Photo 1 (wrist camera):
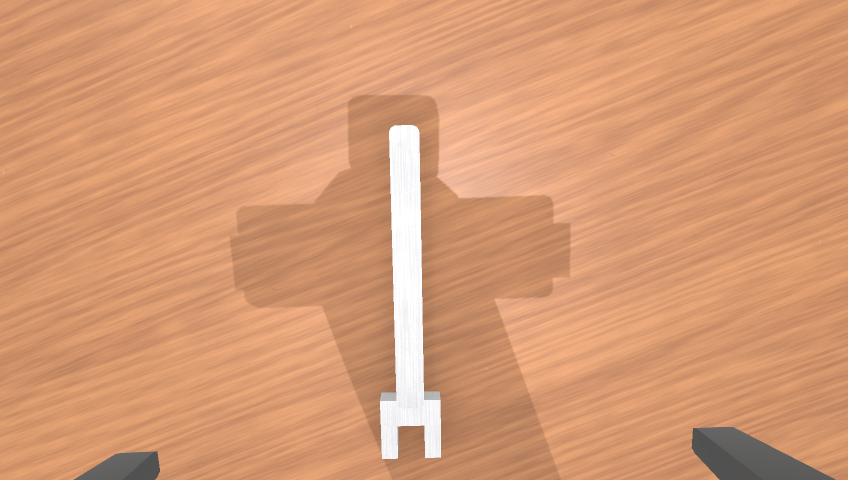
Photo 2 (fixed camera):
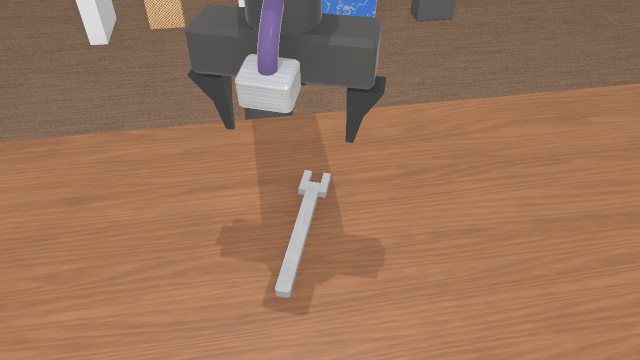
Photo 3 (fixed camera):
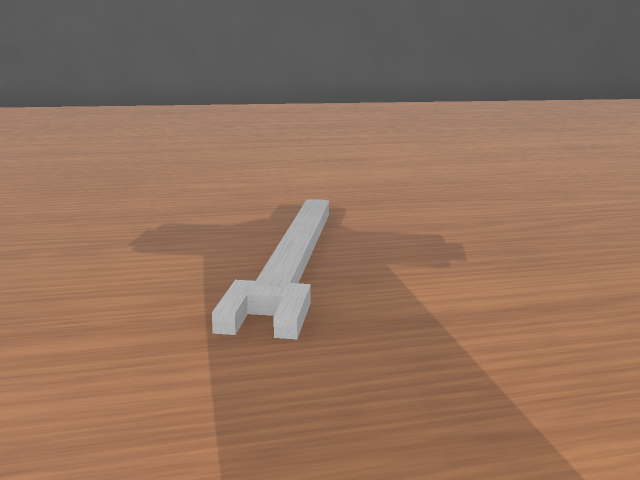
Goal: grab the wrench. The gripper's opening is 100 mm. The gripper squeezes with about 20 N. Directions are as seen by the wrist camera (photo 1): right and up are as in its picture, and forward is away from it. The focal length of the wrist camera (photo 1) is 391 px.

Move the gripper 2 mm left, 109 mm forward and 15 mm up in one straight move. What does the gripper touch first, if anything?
Nothing

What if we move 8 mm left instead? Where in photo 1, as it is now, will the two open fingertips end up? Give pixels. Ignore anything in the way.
(115, 461) and (649, 437)

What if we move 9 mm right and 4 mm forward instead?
(217, 449) and (721, 427)
